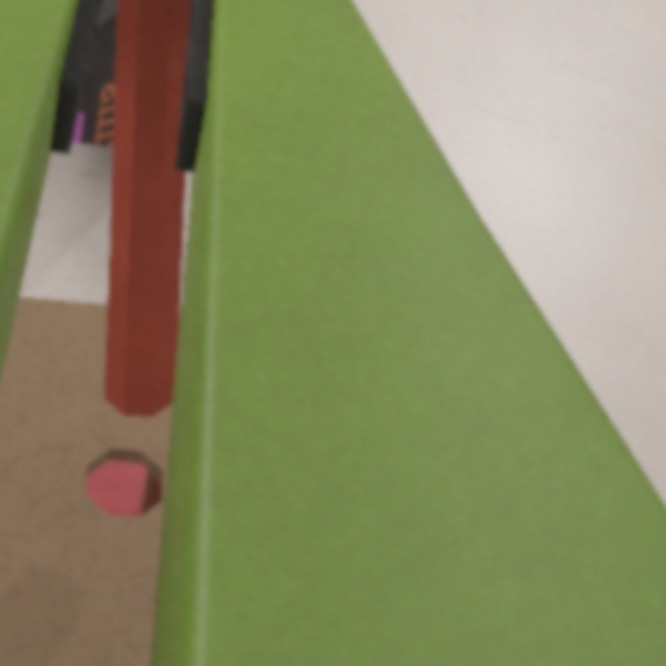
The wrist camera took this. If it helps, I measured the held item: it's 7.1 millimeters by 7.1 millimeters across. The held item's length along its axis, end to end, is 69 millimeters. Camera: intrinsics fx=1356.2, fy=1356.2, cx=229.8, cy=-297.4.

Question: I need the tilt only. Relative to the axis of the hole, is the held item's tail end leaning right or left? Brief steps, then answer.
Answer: Leading end at (140, 394)
30 mm back along its center line: (151, 125)
If it were straight, that would be at (181, 143)
The difference has a component of 33.1 px left
At about 10.52 px/mm, that's 33.1 / 10.52 = 3.1 mm
Its tail end leans asin(3.1 / 30) = 6° that way, so its leading end points right
Final answer: left

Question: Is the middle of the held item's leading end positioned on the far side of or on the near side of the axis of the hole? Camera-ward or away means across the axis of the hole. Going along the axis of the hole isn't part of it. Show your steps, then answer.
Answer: Leading end at (140, 394), hole at (125, 482)
Gap along the axis ≈ 12.7 mm
Pushed straight in, it lands at (124, 491)
Its miss has a component of 9.1 px to the near side
Scale that way ≈ 8.23 px/mm
Offset = 9.1 / 8.23 = 1.1 mm
Final answer: near side

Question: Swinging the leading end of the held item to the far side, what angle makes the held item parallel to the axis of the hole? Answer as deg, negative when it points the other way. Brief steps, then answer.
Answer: Leading end at (140, 394)
30 mm back along its center line: (151, 125)
If it were straight, that would be at (181, 143)
The difference has a component of 14.9 px to the far side
At about 6.39 px/mm, that's 14.9 / 6.39 = 2.3 mm
Its tail end leans asin(2.3 / 30) = 4° that way, so its leading end points to the near side
Final answer: 4
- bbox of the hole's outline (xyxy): [85, 448, 164, 517]
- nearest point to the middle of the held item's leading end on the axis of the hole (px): (141, 385)
